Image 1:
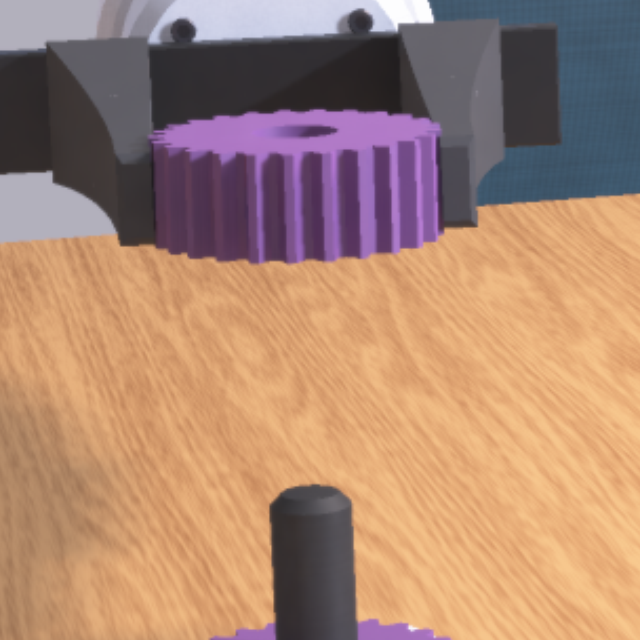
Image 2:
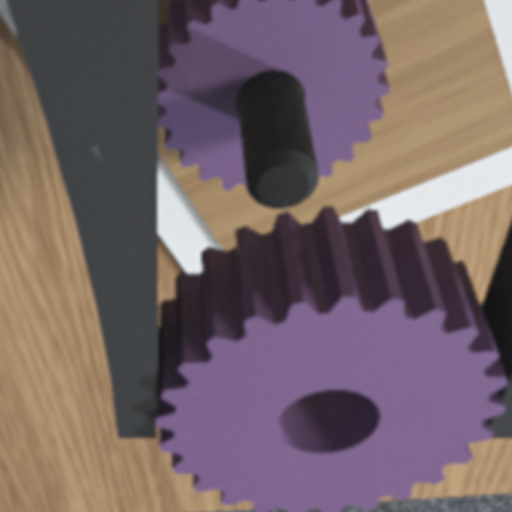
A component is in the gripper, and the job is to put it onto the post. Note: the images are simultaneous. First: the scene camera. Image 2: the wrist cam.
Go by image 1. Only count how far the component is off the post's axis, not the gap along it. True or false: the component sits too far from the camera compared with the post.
True

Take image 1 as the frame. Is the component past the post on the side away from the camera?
Yes

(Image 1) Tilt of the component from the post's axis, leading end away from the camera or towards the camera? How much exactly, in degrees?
towards, 1°
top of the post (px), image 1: [310, 492]
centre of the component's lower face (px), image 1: [298, 236]
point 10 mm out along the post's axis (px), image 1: [307, 433]
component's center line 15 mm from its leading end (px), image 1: [295, 147]
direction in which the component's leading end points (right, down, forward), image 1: [0.03, 1.00, 0.09]
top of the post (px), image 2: [283, 186]
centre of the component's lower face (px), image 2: [312, 333]
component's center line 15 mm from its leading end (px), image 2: [326, 408]
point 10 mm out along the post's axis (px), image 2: [288, 221]
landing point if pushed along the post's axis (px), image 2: [286, 166]
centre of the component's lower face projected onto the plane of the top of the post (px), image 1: [309, 485]
